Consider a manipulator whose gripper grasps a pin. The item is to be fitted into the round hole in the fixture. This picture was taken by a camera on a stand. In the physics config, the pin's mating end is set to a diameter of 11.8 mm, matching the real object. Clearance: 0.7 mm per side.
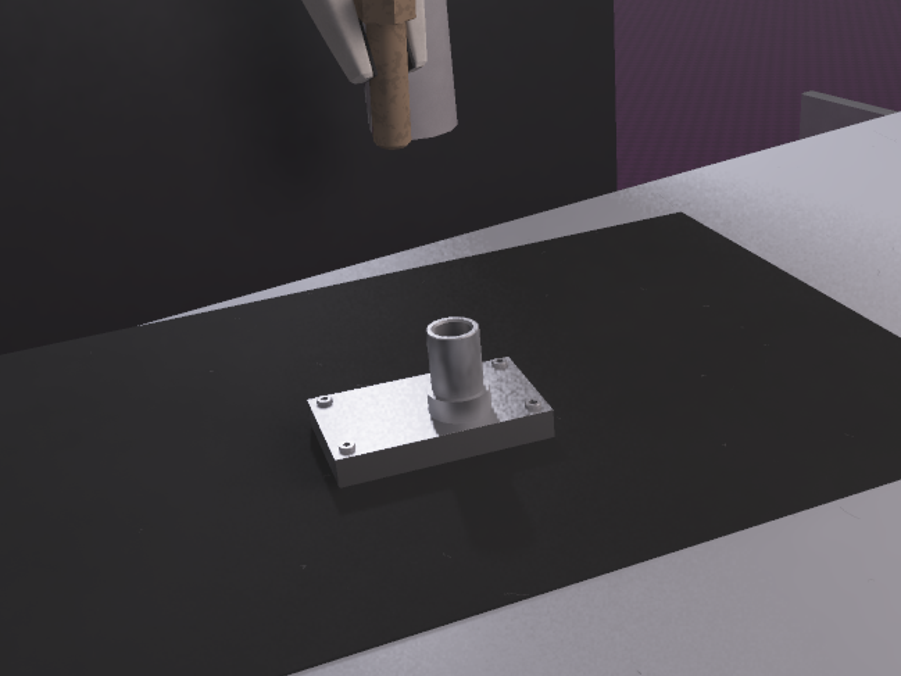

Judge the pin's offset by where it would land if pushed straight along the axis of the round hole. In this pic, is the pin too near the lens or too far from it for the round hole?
Too near
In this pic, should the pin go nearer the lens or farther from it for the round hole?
Farther
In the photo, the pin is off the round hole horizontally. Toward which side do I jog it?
The right side
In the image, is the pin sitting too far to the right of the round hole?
No
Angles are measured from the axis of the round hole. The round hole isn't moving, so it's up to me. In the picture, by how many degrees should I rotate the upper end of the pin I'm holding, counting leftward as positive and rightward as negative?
3°
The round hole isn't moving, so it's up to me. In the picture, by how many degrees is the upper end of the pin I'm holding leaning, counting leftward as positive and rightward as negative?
-3°
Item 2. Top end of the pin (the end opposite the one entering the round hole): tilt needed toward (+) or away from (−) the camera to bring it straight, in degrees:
-5°
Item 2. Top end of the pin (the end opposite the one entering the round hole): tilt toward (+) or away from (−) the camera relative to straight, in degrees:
5°
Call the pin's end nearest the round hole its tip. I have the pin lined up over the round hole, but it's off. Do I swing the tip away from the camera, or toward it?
Toward the camera.
